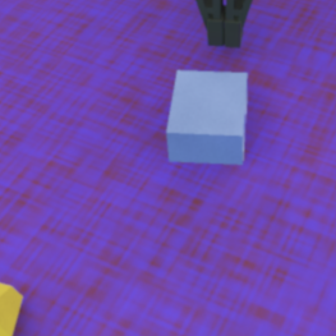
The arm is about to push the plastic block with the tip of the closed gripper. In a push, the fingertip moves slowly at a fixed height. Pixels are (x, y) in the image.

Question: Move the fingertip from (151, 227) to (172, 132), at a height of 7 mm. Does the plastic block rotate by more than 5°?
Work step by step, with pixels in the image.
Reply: In the image, it goes mostly up.
The center of mass is at (209, 116).
The push's line passes left of the center of mass.
Pushing up, left of the center of mass, turns it clockwise.
Answer: Yes.
